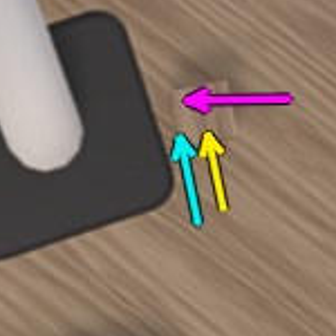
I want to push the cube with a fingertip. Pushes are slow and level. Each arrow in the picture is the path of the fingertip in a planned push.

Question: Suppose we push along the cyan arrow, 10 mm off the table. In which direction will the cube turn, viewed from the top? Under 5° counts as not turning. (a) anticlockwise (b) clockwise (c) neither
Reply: b
